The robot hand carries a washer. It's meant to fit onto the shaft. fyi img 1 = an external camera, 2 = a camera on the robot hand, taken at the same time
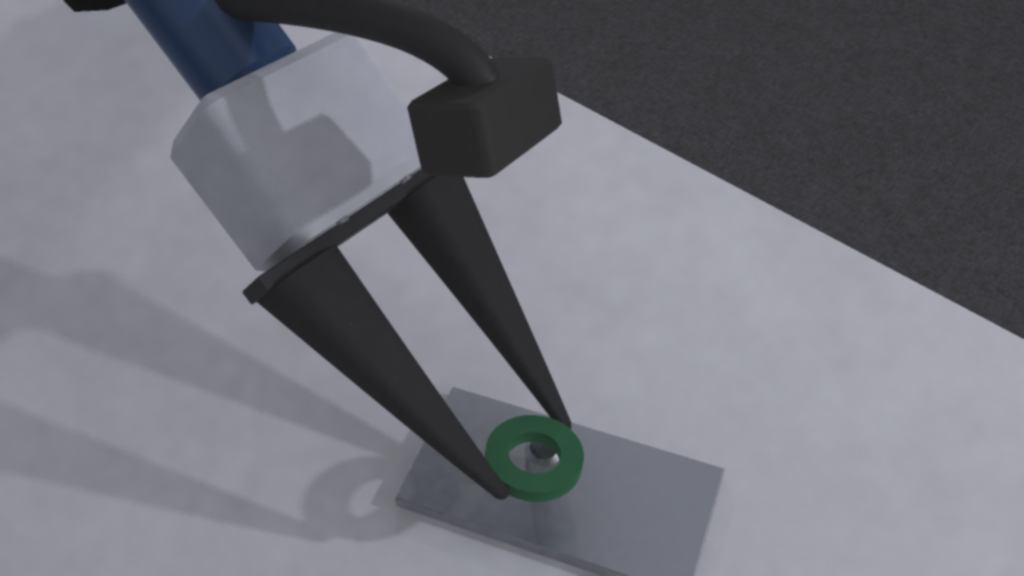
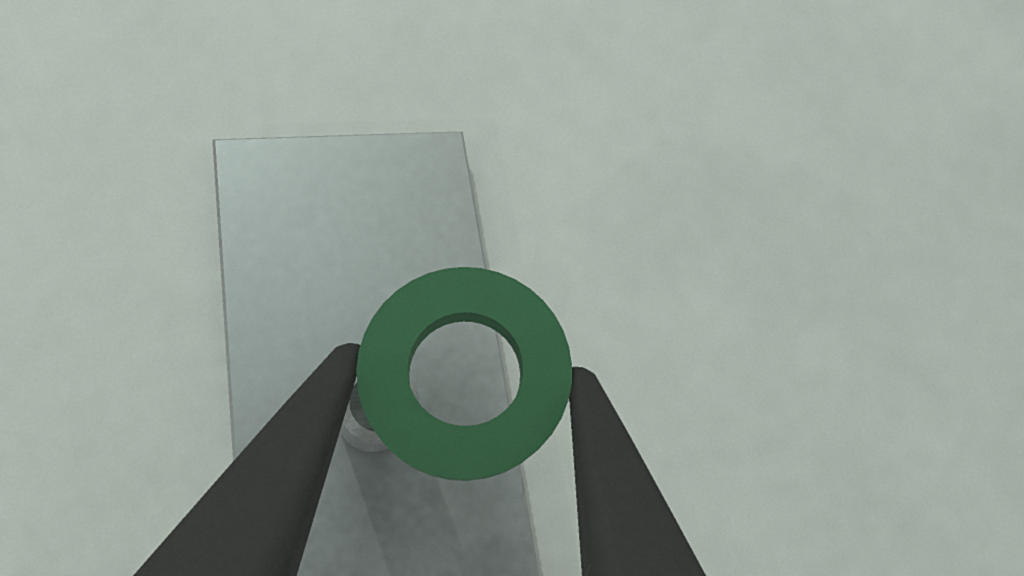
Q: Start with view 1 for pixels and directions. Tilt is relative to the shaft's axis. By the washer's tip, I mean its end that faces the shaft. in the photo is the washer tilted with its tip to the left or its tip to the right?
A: left
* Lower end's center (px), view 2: (465,374)
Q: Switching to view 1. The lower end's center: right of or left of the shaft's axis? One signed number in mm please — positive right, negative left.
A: -4.3
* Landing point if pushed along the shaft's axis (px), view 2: (454,385)
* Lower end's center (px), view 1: (533,462)
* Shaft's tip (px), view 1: (544,446)
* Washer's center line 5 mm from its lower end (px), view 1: (534,454)
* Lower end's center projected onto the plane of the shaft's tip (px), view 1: (533,477)
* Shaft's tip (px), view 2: (380,401)
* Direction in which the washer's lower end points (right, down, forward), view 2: [-0.08, 0.33, 0.94]
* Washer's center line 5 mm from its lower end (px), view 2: (465,368)
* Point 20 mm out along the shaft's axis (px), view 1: (543,419)
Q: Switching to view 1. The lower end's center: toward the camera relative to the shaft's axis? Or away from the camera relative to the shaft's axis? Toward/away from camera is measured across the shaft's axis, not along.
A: Toward
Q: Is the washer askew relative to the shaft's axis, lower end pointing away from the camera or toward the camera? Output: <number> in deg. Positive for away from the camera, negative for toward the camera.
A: -7.4
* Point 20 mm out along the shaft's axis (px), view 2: (388,382)
